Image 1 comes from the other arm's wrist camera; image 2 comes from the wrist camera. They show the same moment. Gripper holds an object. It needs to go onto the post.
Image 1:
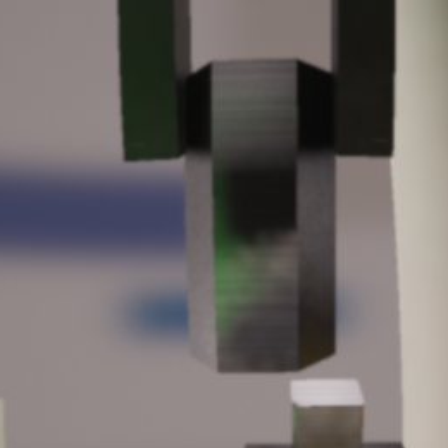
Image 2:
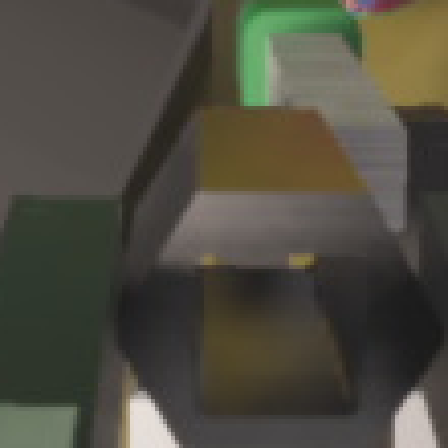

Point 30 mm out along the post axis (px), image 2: [385, 256]
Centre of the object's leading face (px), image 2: [255, 208]
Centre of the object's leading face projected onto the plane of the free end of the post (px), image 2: [252, 191]
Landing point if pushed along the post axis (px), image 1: [263, 394]
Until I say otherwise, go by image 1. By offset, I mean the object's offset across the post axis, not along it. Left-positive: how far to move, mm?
-11 mm
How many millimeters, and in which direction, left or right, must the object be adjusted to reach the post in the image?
11 mm, right
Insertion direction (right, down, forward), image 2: [-0.01, -0.09, 1.00]
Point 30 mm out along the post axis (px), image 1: [327, 227]
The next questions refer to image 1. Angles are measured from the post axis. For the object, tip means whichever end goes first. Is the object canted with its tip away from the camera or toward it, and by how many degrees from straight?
Tip toward the camera, 4°
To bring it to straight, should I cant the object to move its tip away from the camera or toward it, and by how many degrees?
Tip away from the camera, 4°
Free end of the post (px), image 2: [351, 180]
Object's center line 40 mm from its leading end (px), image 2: [274, 305]
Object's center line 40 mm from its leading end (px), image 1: [259, 126]
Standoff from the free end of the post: 0.7 cm
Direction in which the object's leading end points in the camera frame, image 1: [0.01, 0.97, 0.22]
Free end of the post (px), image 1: [326, 392]
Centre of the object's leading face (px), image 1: [262, 356]
